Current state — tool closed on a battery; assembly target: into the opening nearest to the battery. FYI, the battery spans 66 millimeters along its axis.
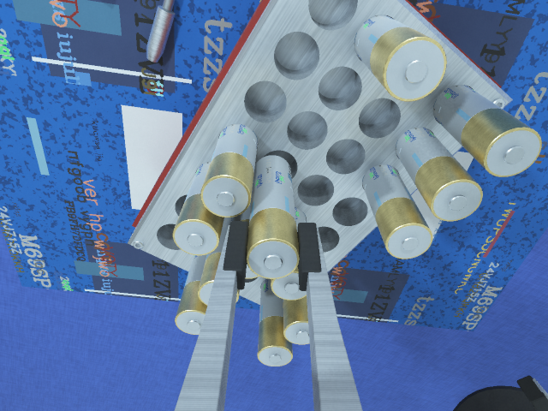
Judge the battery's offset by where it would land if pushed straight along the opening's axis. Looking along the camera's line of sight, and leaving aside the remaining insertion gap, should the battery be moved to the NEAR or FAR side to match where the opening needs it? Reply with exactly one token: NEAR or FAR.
NEAR
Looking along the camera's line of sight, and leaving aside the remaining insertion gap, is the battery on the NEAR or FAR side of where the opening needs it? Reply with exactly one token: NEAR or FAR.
FAR
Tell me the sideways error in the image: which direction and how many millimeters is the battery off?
Left, 3 mm
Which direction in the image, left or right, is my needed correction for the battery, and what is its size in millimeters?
Right, 3 mm
